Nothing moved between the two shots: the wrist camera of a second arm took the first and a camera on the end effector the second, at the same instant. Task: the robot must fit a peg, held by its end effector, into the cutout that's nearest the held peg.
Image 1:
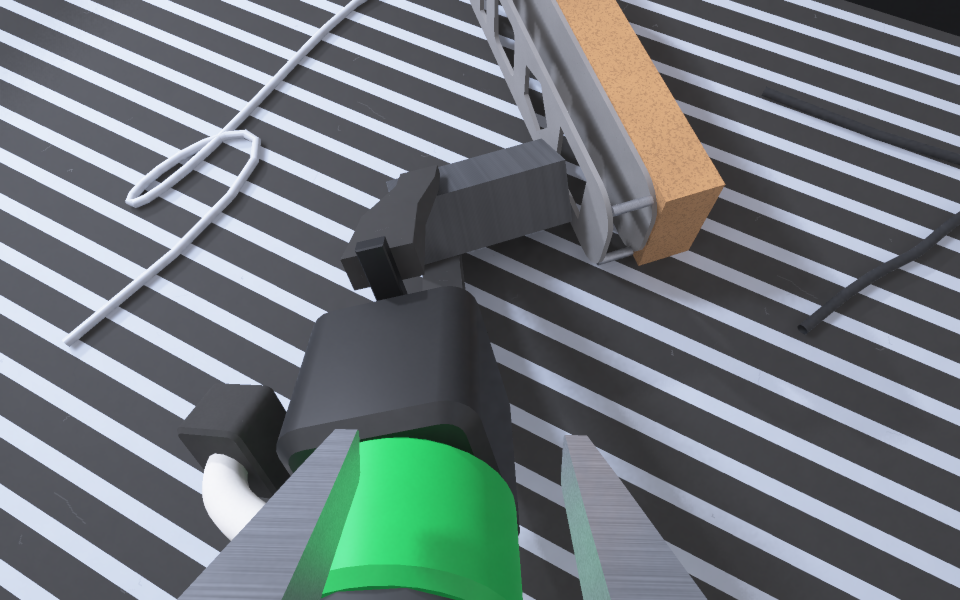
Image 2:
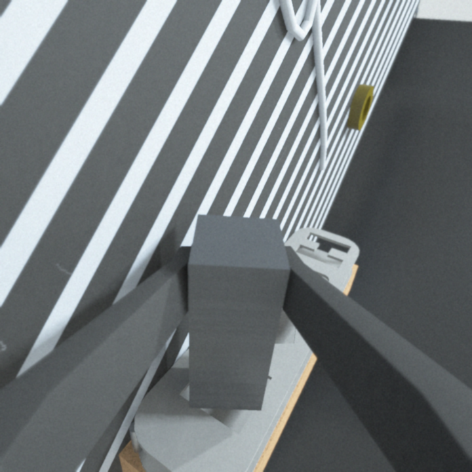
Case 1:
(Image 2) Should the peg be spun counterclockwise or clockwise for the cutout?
Clockwise
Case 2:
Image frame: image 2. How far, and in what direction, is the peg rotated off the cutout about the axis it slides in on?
31 degrees counterclockwise
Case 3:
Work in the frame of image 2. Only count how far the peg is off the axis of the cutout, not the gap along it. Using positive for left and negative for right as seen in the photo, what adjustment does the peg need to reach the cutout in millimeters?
-1.1 mm
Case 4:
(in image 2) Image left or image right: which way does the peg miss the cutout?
Image left
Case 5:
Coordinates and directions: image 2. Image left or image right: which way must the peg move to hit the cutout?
Image right
